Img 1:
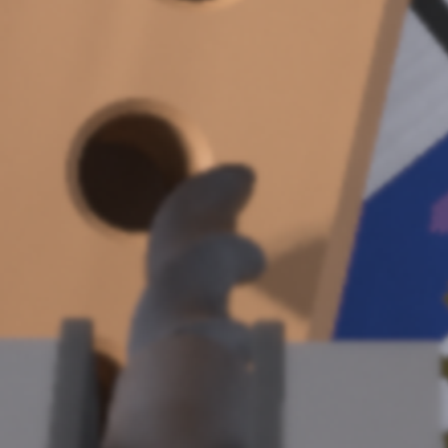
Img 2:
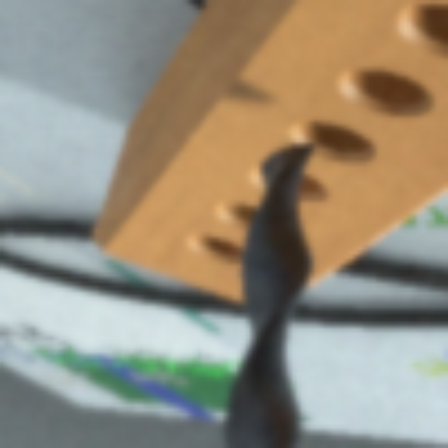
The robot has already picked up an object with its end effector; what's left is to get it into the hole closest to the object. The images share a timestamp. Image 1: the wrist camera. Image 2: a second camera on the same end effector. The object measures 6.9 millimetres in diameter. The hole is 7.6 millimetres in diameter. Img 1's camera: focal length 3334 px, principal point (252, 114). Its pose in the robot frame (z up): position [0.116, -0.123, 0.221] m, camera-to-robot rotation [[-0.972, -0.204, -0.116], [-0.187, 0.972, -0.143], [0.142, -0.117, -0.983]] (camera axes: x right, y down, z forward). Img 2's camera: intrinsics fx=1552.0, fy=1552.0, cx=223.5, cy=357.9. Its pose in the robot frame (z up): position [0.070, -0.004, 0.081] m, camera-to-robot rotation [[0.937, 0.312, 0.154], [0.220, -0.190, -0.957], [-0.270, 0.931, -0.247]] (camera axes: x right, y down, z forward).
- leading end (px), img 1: (213, 207)
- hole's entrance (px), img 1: (139, 171)
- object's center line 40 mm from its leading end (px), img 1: (186, 402)
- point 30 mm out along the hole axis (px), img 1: (202, 114)
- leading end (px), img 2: (287, 158)
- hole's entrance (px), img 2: (333, 143)
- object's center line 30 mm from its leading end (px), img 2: (263, 417)
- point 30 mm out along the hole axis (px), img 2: (254, 422)
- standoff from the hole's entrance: 3.9 mm
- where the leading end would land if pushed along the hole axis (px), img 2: (297, 122)
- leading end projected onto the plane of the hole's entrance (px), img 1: (204, 213)
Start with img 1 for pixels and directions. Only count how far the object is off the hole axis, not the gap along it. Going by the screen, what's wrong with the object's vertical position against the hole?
It's low
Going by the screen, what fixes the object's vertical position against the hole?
Bring it higher
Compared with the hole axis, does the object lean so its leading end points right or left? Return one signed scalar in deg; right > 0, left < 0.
9
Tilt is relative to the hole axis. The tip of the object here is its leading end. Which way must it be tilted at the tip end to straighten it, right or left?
left
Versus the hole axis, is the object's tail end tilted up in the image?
no
